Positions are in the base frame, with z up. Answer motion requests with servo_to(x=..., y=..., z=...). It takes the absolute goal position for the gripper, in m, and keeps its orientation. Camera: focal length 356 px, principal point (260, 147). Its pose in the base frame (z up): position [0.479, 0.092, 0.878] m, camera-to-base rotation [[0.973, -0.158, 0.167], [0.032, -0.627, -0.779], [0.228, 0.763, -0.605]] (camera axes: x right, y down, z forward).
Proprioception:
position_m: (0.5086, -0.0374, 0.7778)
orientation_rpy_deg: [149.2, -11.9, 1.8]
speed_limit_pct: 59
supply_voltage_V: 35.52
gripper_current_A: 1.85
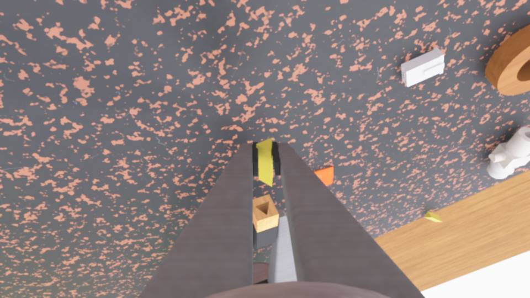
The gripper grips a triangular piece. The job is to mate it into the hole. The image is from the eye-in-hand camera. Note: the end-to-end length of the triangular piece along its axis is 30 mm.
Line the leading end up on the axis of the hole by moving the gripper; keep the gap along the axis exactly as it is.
servo_to(x=0.5075, y=-0.0375, z=0.7756)
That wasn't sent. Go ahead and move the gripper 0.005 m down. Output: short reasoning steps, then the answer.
Now at (0.5086, -0.0374, 0.7778)
Move by (0.0000, 0.0000, -0.0050)
x: 0.5086 + 0.0000 = 0.5086
y: -0.0374 + 0.0000 = -0.0374
z: 0.7778 - 0.0050 = 0.7728
Answer: servo_to(x=0.5086, y=-0.0374, z=0.7728)
